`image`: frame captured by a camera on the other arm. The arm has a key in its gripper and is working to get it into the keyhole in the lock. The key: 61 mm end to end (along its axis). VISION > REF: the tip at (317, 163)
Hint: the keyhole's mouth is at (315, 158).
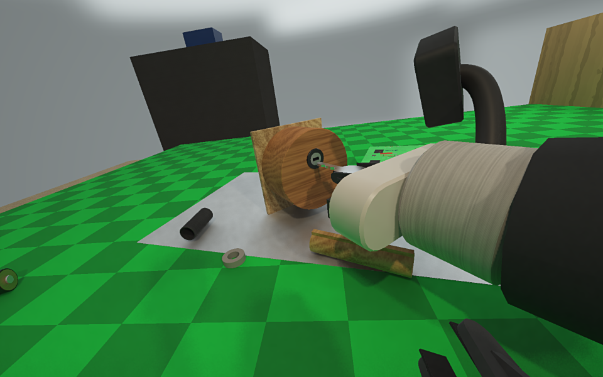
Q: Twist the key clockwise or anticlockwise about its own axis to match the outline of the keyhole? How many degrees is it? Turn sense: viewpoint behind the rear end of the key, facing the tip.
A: Can't tell exactly from this view: probably between 15.0° clockwise and 28.0° anticlockwise. A closer look or another angle would help.

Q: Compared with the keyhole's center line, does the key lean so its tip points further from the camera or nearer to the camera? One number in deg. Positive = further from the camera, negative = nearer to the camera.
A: -2.1

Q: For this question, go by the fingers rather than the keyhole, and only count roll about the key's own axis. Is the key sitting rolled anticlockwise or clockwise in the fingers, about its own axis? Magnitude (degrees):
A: Can't tell exactly from this view: probably between 19.0° clockwise and 24.0° anticlockwise. I'd look again from closer, or from another side.

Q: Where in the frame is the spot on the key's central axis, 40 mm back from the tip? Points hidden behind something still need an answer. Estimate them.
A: (346, 170)

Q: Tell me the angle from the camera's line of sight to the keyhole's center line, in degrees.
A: 38.2°

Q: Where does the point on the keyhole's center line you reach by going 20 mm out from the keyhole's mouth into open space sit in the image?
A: (328, 162)

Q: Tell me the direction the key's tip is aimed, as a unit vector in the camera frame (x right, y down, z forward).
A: [-0.58, -0.24, 0.78]

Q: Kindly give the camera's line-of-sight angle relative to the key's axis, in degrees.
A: 41.0°

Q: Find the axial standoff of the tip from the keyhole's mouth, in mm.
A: 3.0 mm

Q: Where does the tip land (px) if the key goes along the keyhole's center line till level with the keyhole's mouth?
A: (315, 163)
